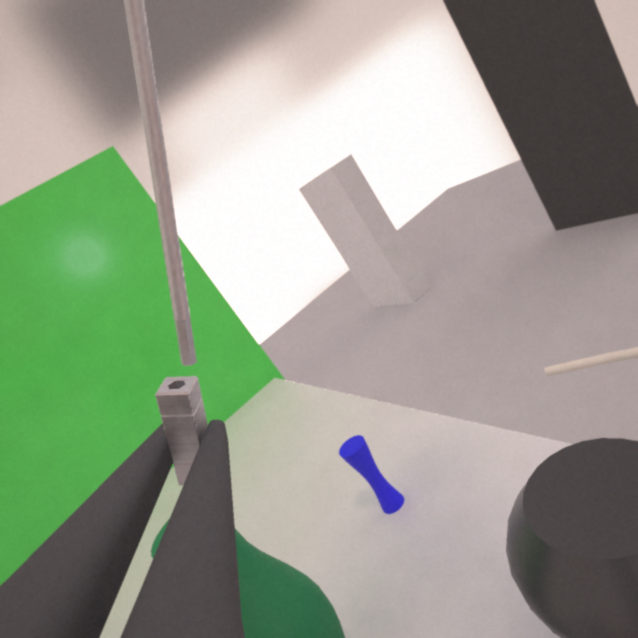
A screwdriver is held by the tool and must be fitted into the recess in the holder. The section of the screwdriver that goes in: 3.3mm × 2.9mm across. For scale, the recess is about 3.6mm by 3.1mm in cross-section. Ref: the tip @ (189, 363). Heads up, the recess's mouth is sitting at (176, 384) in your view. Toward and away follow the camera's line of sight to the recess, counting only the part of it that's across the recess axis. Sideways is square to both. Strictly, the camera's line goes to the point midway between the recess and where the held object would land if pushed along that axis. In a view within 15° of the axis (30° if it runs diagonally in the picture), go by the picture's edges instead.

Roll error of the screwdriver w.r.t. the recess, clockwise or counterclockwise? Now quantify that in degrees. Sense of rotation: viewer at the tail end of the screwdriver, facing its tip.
Can't tell exactly from this view: probably between 17° clockwise and 11° counterclockwise. A closer look or another angle would help.
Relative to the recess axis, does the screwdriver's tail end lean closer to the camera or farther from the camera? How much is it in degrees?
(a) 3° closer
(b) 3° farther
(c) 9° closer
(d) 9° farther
d
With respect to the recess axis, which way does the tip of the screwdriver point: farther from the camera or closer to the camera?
closer
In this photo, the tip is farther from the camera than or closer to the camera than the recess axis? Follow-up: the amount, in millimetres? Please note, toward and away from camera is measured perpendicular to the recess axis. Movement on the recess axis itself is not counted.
farther, 6.6 mm
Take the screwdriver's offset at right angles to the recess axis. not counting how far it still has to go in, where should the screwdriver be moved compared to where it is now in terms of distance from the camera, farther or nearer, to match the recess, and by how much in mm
nearer, 6.6 mm
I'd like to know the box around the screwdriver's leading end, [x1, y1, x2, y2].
[181, 361, 196, 366]
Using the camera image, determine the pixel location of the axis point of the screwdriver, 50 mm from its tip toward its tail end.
(150, 109)
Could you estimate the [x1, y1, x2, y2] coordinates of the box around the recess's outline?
[168, 379, 185, 388]
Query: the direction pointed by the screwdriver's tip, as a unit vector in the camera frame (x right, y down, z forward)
[0.07, 0.96, 0.26]
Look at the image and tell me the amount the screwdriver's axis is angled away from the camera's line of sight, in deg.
71°
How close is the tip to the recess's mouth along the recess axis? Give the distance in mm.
0.4 mm
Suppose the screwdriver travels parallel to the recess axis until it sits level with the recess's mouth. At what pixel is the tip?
(189, 365)
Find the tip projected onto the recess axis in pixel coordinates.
(176, 382)
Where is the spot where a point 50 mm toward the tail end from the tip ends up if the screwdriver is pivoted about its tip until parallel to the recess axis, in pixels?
(133, 105)
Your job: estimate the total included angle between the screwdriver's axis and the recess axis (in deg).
10°
